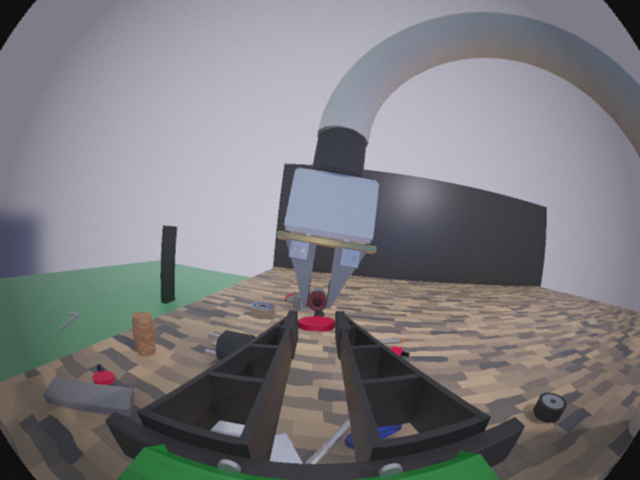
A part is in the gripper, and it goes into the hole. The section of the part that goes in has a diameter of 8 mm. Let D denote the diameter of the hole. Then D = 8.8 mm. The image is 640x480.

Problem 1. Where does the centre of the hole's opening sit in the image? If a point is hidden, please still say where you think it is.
(317, 302)

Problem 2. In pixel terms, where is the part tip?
(319, 314)

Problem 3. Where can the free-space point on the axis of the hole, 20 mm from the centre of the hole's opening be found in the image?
(317, 310)

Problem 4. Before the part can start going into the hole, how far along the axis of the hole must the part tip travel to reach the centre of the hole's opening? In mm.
Unclear from this far: probably 10 to 32 mm. A closer look would help.

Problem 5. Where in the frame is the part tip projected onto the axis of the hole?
(316, 313)

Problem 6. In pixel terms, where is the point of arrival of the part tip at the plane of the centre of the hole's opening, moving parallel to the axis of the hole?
(319, 303)

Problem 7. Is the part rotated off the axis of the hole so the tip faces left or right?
right

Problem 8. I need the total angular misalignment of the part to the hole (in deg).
5.2 deg
